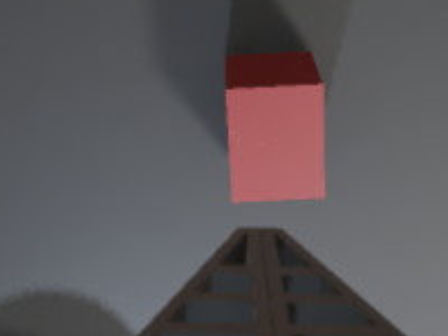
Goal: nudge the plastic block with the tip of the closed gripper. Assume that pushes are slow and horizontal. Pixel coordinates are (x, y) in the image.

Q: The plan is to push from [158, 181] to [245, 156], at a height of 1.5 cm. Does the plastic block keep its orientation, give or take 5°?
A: No
